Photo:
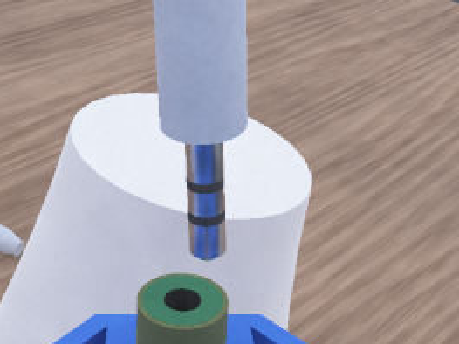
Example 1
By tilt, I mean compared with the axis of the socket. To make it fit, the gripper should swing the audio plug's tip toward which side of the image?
Left
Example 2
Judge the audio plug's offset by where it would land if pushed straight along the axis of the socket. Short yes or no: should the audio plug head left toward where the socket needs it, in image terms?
Yes
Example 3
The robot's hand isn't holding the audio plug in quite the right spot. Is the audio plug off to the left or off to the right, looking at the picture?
It's off to the right.
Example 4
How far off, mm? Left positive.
-2.3 mm
